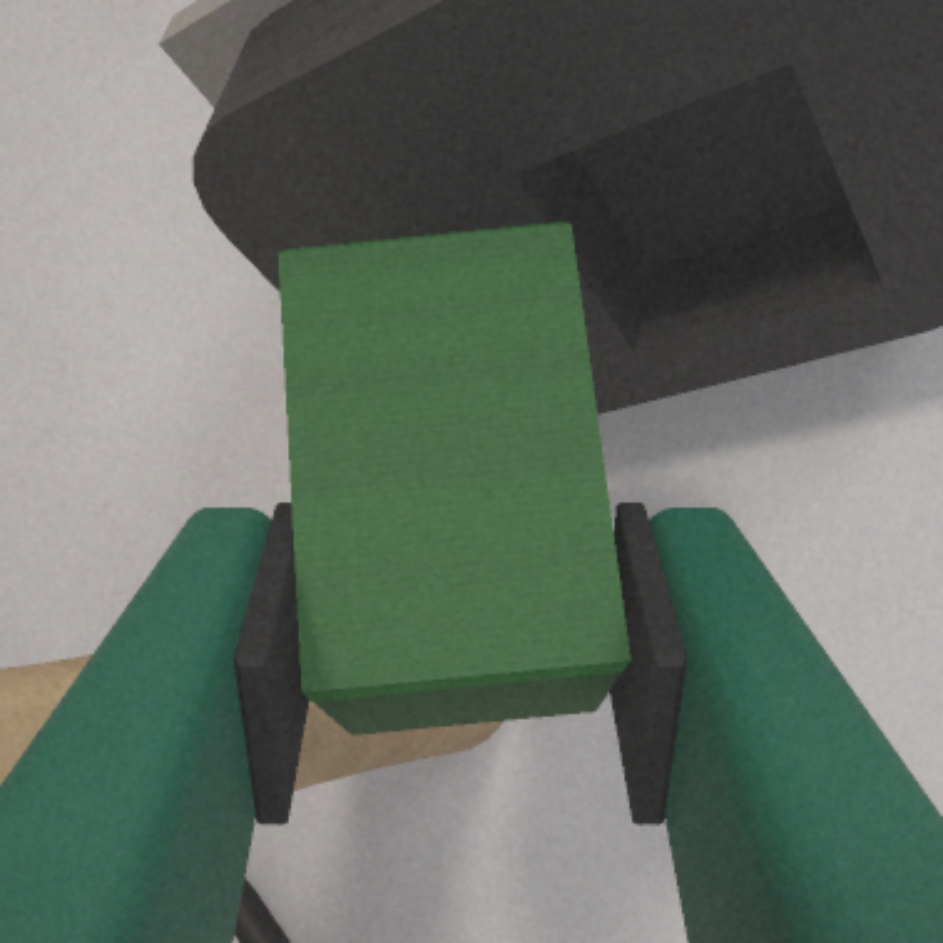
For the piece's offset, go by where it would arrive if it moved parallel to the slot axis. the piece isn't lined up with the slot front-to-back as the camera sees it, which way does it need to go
forward, toward the camera

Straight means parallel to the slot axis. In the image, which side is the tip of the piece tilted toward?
Left

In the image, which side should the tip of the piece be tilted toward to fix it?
Right

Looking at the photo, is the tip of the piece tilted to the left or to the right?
To the left.

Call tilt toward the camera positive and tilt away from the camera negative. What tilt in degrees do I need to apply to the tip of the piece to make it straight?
-15°

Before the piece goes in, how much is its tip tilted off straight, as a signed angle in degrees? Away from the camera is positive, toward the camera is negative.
-15°

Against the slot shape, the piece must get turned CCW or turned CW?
CCW

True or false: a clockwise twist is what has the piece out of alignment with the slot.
True

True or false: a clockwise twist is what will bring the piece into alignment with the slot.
False

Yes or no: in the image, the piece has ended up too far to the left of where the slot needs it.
Yes

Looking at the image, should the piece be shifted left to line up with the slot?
No
